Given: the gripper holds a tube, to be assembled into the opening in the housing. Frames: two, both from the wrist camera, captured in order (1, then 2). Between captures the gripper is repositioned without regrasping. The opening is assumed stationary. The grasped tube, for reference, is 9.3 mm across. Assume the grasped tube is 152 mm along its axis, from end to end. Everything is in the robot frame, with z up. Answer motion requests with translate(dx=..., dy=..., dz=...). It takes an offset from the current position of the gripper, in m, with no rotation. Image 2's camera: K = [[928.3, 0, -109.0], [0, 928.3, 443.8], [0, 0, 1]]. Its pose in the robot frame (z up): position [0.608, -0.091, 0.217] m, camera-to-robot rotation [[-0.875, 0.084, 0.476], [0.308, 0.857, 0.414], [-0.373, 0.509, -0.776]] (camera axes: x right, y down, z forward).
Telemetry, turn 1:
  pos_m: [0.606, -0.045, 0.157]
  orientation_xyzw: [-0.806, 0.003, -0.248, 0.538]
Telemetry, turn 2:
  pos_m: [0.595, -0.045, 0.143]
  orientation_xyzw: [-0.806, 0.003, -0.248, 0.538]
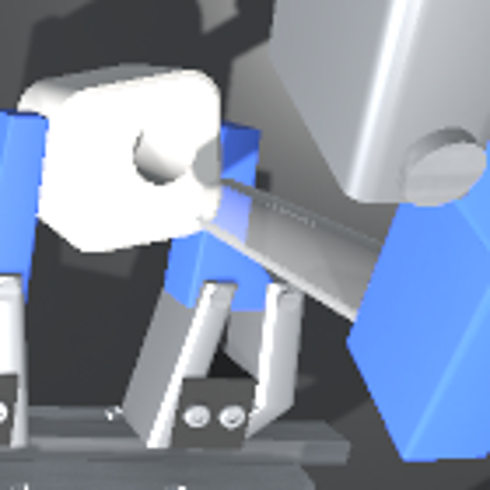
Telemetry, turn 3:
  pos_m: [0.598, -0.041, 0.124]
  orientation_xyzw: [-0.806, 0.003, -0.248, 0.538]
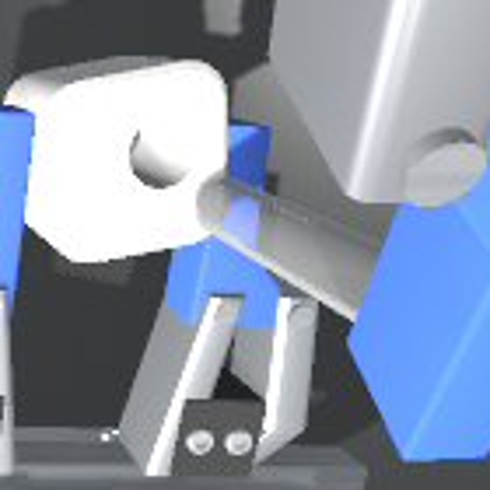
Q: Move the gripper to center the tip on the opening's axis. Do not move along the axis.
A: translate(dx=0.006, dy=-0.011, dz=0.003)
